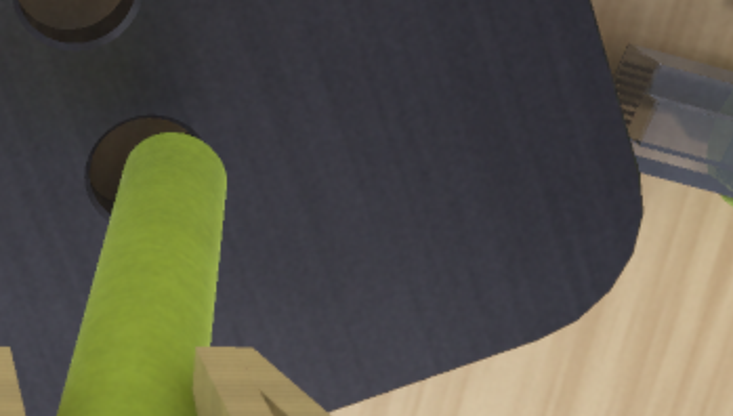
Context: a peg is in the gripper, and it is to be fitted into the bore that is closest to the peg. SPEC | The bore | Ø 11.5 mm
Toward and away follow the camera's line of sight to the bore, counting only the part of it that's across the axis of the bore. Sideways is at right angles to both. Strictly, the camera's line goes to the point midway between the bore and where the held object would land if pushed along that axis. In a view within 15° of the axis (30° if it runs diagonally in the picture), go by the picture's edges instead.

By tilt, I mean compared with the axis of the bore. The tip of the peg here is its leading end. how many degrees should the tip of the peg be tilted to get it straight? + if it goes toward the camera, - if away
+7.6°
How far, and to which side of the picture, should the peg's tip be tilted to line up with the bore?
13.8° to the left
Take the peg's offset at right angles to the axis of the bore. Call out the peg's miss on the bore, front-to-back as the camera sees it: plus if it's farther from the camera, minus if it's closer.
-4 mm
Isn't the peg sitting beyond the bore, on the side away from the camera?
No
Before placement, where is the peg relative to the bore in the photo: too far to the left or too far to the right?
It's too far to the right.
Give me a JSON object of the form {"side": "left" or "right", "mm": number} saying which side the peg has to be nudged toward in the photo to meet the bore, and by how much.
{"side": "left", "mm": 2}
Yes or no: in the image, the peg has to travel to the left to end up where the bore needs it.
Yes
